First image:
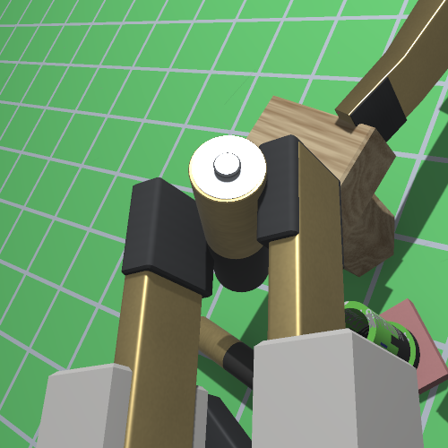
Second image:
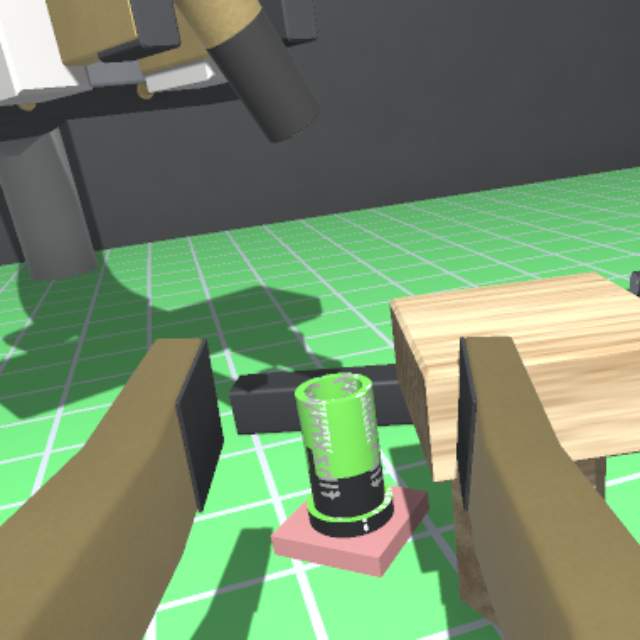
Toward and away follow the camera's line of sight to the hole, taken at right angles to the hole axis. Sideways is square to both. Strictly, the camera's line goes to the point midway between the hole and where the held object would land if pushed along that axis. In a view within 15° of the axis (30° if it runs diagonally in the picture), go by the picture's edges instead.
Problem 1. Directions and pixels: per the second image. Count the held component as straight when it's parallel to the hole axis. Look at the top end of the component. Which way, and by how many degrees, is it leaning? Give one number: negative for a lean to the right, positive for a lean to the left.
+25°
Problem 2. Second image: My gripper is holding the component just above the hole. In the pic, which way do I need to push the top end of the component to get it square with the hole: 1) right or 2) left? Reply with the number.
1
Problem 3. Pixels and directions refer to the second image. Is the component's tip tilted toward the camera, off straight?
No.
